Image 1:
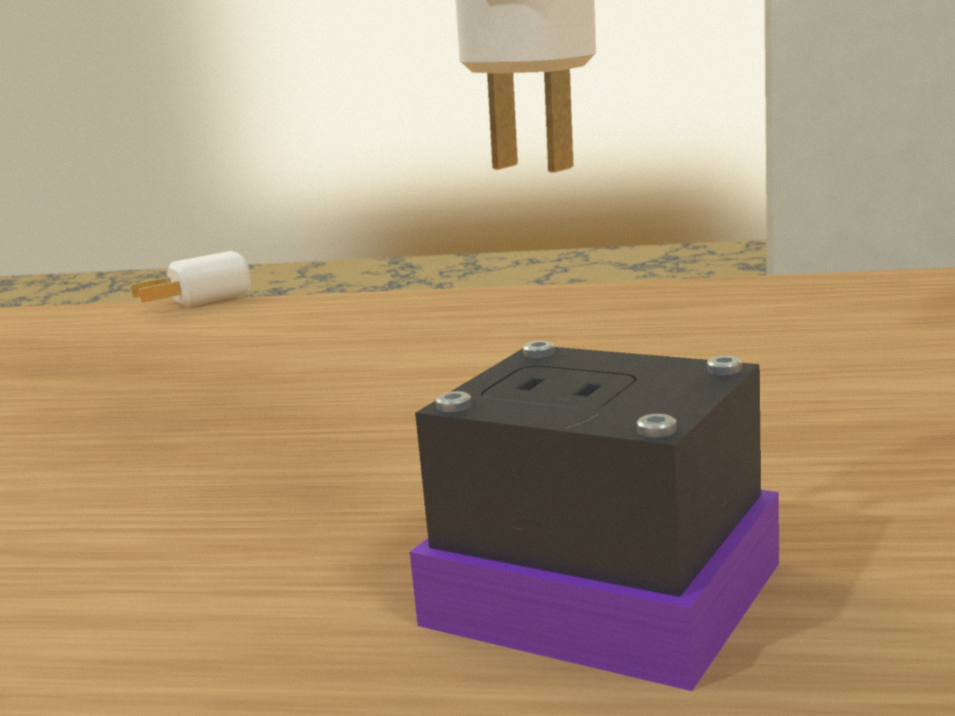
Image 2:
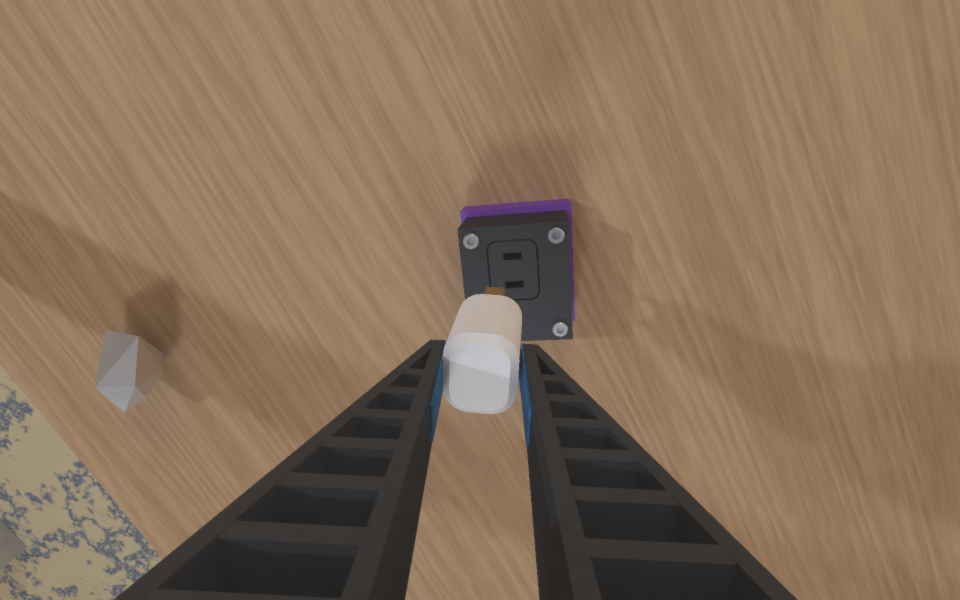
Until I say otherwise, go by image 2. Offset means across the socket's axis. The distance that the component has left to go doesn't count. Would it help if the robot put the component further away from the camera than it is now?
No
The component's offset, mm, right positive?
-4.4 mm
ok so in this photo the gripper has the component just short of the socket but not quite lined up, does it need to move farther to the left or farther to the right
farther to the right
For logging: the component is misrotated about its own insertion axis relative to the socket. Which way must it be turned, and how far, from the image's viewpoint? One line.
counterclockwise 7.5 degrees
